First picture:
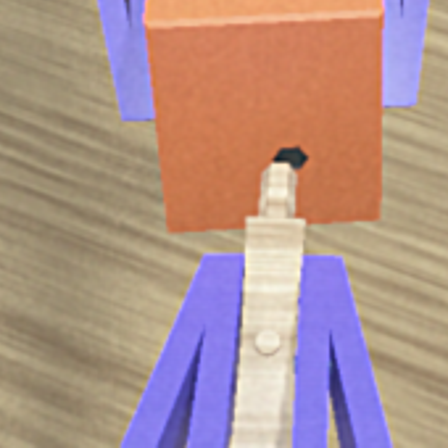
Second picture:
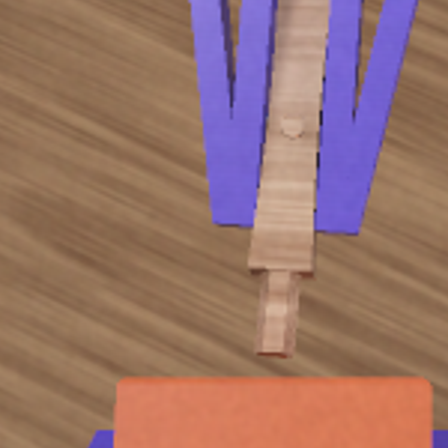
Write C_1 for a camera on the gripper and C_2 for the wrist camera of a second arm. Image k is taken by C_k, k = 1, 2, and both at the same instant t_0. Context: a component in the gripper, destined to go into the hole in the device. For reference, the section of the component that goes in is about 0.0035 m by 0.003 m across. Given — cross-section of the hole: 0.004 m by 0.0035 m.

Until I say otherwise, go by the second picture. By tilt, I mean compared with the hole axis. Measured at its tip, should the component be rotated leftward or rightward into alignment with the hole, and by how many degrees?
Rightward, 4.5°

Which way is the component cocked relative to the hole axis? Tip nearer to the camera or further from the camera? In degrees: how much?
3.7° nearer

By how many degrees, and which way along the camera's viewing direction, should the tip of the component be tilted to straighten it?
3.7° away from the camera

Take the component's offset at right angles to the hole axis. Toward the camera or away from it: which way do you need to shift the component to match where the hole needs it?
Away
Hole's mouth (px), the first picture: [290, 158]
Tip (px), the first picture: [279, 172]
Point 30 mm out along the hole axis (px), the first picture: [300, 422]
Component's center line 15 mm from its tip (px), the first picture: [270, 302]
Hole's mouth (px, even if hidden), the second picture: [260, 390]
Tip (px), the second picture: [274, 354]
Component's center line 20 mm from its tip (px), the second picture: [294, 135]
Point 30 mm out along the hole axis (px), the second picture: [266, 60]
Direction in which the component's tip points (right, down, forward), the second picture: [-0.08, 0.91, -0.40]
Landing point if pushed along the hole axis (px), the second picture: [273, 389]
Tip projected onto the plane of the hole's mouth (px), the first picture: [278, 151]
